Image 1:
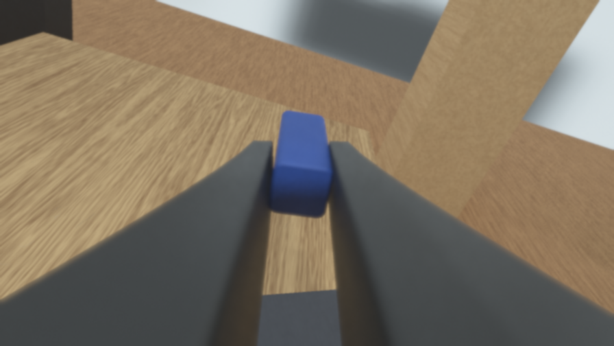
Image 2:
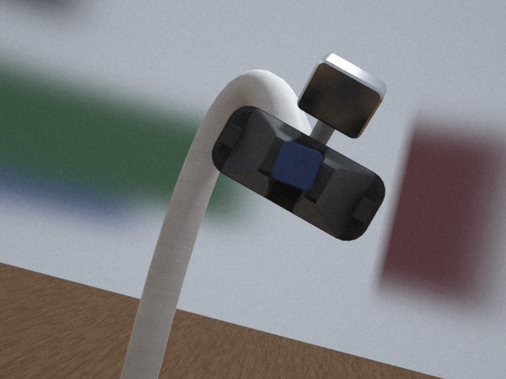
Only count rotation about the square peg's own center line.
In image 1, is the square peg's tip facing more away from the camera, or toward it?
away
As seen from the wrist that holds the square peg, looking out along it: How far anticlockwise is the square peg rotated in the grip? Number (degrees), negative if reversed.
-9
